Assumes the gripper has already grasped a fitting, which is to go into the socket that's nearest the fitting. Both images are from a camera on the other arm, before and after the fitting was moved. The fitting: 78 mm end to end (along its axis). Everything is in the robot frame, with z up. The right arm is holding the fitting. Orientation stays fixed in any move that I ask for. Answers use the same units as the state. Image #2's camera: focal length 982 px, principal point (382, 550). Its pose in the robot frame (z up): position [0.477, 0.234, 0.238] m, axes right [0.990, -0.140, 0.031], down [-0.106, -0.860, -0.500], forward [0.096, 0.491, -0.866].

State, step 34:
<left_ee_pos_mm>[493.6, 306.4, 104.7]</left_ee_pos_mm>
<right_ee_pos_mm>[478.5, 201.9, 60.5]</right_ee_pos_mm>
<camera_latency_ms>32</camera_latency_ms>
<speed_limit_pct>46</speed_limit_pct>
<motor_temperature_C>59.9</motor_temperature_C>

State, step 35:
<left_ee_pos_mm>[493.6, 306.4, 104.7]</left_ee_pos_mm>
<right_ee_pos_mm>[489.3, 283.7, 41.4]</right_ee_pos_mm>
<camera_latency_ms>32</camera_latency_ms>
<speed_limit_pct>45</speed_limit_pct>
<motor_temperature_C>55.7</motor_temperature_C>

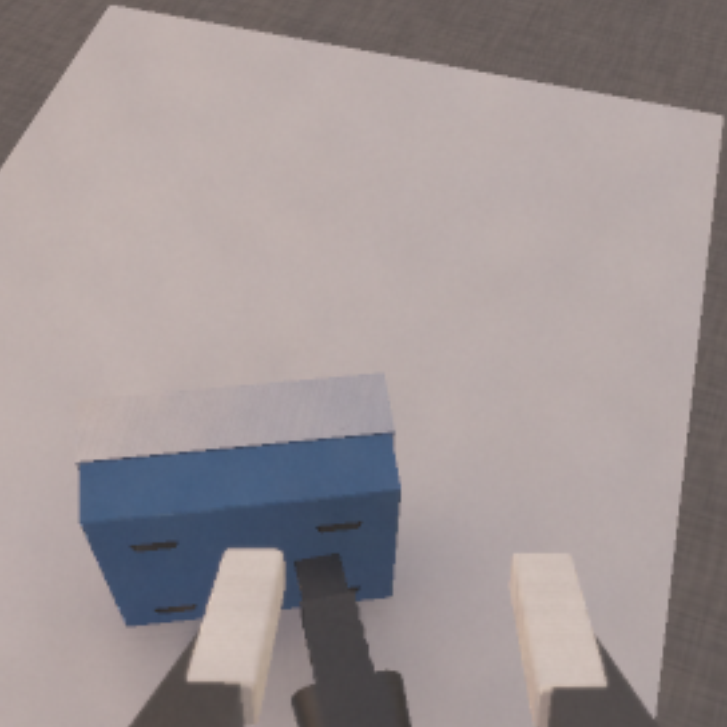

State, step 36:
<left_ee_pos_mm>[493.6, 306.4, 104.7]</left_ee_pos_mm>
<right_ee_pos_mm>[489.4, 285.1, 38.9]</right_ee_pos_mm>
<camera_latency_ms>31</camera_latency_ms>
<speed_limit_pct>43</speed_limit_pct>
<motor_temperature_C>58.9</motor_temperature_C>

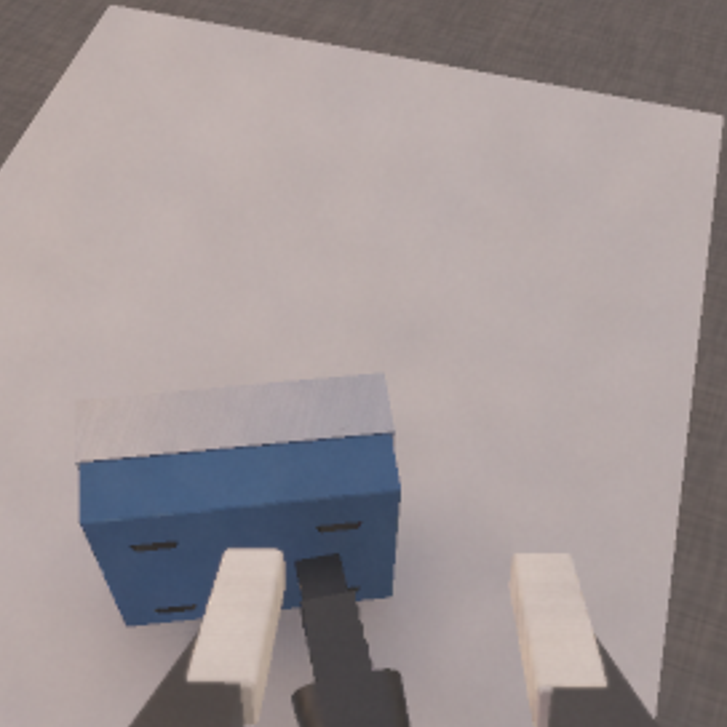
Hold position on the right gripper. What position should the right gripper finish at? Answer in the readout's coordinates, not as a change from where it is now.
[489.4, 285.1, 38.9]

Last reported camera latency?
31 ms

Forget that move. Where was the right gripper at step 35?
[489.3, 283.7, 41.4]

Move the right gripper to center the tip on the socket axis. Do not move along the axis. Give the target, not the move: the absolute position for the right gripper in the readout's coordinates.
[495.4, 285.1, 43.5]
